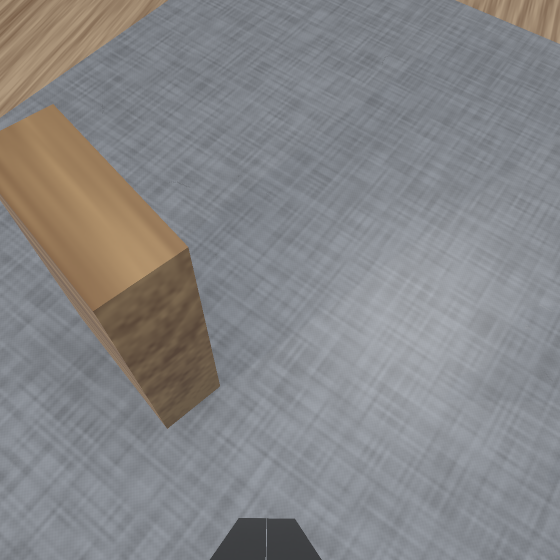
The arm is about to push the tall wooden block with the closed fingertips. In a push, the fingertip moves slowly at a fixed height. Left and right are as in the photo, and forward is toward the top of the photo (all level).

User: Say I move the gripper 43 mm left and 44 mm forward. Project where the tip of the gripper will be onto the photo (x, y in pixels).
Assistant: (122, 359)

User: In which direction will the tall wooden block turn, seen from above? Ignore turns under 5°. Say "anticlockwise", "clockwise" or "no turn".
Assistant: clockwise

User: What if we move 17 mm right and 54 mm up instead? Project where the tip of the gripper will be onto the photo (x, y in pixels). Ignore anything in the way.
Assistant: (371, 494)

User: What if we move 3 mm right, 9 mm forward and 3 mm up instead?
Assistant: (280, 484)

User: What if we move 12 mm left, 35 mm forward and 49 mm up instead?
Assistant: (211, 315)

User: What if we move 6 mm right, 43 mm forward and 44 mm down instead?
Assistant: (283, 408)
